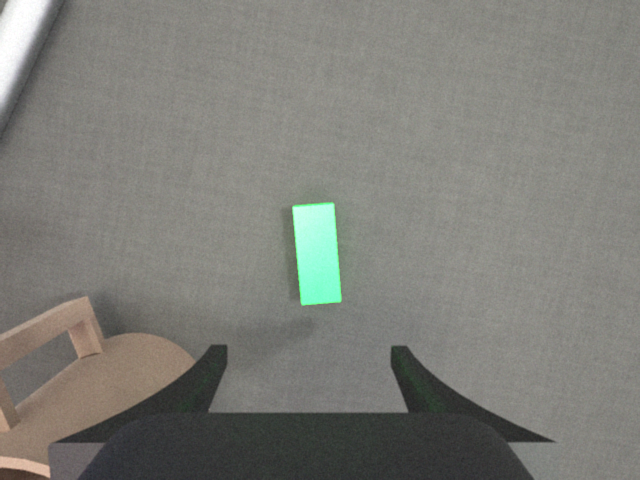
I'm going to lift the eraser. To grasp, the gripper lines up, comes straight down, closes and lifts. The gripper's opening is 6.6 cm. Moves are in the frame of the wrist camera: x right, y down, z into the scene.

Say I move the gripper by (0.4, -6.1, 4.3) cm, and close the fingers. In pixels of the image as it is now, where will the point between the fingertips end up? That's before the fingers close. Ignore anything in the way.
(318, 210)

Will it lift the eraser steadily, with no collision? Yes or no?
Yes
